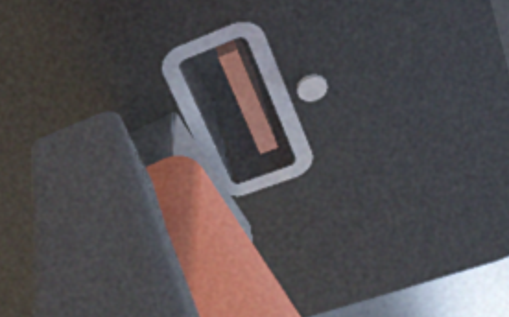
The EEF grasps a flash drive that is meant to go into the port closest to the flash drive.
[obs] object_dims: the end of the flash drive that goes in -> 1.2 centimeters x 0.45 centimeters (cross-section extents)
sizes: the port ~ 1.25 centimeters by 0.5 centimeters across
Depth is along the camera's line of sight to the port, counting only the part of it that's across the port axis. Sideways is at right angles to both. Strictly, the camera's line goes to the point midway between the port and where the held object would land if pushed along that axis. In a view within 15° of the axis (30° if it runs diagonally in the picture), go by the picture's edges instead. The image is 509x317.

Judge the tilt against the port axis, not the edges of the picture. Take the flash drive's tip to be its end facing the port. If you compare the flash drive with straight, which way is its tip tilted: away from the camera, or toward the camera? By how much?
Away from the camera, 7.7 degrees

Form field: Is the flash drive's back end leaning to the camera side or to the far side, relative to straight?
The back end leans 7.7° to the camera side.

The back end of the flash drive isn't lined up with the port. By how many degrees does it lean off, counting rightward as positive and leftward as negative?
-6.8°

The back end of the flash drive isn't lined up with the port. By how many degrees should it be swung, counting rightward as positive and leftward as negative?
+6.8°

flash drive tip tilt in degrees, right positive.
6.8

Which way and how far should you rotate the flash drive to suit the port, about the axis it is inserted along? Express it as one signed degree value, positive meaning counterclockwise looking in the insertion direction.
-8.6°

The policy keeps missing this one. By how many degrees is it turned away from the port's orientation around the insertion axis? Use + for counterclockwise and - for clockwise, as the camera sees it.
8.6°

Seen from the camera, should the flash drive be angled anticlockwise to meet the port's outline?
No

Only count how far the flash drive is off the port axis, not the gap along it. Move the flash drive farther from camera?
No

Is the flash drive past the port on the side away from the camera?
Yes

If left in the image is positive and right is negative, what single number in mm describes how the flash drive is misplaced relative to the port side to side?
+4.7 mm

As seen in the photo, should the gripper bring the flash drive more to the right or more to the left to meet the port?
It should bring it more to the right.

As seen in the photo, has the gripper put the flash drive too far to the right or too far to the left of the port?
It has put it too far to the left.
